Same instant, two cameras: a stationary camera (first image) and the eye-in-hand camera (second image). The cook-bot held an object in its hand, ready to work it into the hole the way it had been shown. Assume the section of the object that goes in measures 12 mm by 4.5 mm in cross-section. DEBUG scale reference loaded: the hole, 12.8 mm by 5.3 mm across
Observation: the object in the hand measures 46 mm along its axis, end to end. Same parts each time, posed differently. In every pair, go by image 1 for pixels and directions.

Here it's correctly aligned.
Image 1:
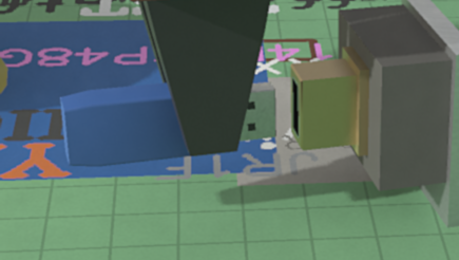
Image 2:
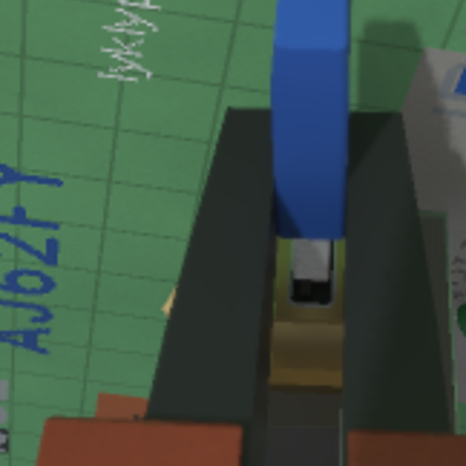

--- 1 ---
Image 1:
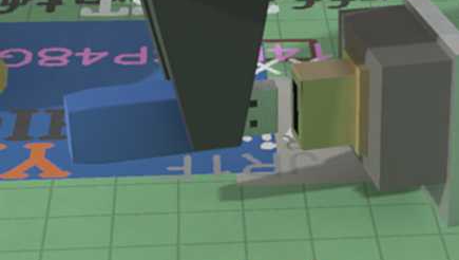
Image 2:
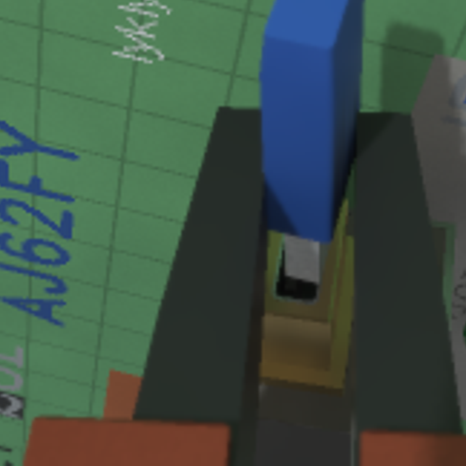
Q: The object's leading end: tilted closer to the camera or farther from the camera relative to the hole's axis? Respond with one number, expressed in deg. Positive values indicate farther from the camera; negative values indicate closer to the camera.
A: -0.2
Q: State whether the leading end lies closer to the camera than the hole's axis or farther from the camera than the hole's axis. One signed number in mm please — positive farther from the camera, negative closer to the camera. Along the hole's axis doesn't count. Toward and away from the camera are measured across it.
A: 1
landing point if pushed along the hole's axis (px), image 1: [293, 104]

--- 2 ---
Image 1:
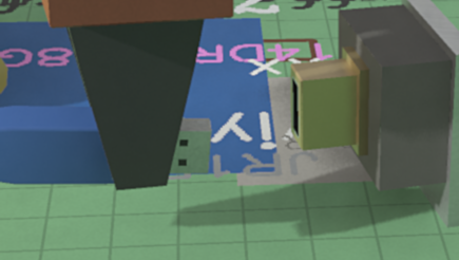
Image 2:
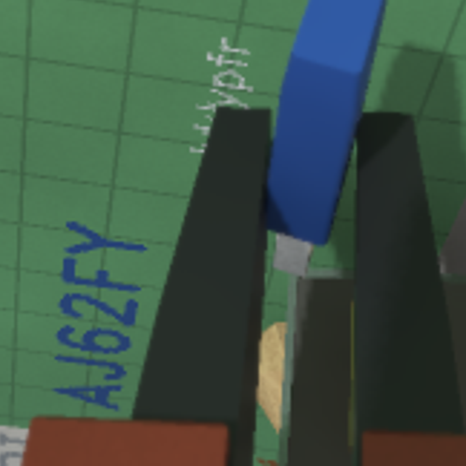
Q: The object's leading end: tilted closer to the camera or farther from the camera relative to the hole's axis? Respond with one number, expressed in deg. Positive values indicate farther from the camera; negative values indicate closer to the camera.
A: -3.3
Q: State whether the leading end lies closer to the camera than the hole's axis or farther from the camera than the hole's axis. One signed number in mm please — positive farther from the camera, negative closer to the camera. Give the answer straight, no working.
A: -13
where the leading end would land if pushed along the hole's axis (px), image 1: [311, 134]
